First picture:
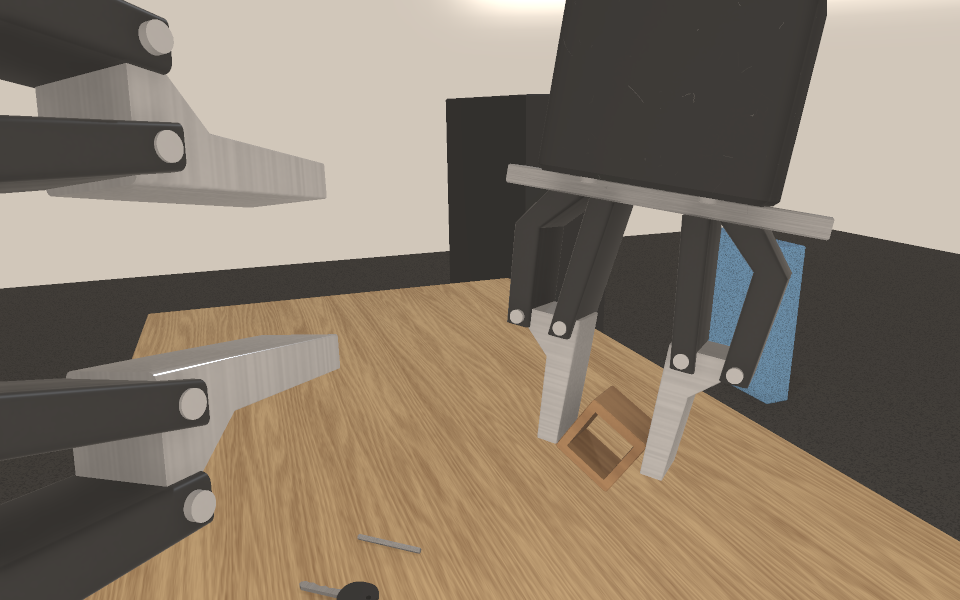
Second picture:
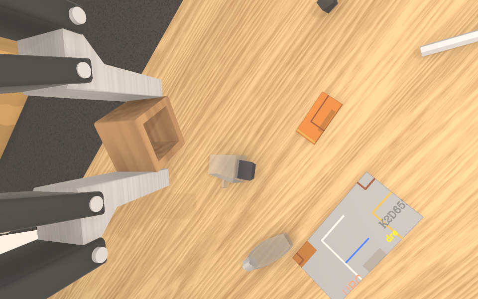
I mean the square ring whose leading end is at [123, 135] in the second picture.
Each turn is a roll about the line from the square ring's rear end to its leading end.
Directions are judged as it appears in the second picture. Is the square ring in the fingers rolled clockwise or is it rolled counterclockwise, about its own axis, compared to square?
counterclockwise
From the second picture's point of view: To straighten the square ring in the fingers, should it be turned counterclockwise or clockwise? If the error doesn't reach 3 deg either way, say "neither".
clockwise
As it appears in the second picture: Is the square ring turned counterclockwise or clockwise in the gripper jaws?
counterclockwise
